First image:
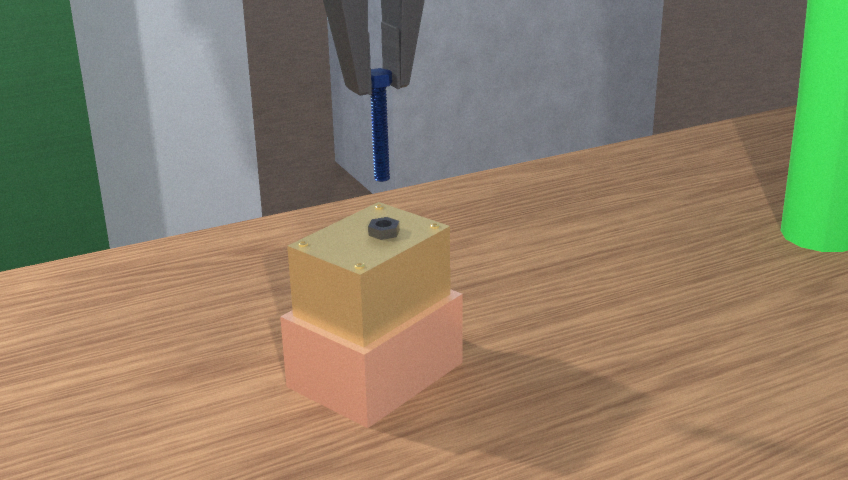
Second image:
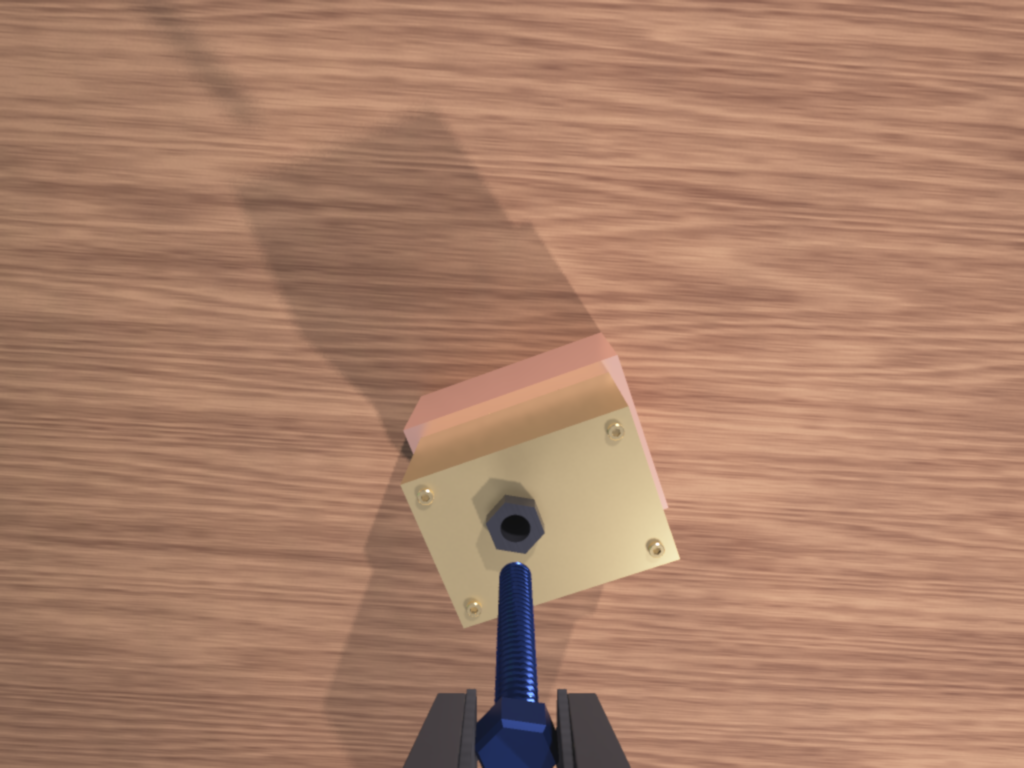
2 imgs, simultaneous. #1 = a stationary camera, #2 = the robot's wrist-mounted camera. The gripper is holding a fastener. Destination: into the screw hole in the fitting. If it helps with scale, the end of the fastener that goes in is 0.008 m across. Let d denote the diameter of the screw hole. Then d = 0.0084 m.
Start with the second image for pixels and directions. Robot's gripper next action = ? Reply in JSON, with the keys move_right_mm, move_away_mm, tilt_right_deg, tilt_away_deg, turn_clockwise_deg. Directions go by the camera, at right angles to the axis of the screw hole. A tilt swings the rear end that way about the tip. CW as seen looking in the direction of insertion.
{"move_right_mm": 0.0, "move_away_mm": -0.1, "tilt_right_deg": 0, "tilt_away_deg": 0, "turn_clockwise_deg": 0}
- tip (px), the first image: (382, 179)
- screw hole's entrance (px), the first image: (383, 223)
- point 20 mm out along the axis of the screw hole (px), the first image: (382, 186)
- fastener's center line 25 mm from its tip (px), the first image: (380, 130)
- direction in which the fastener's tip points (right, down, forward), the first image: [0.02, 0.90, 0.44]
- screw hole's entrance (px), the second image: (515, 528)
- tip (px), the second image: (515, 575)
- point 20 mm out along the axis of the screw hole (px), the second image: (515, 566)
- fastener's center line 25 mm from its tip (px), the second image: (515, 641)
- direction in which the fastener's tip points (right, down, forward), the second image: [-0.01, -0.26, 0.97]
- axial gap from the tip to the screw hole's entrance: 24.2 mm
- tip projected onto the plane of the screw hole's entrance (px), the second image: (515, 528)
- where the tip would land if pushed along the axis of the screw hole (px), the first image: (383, 223)
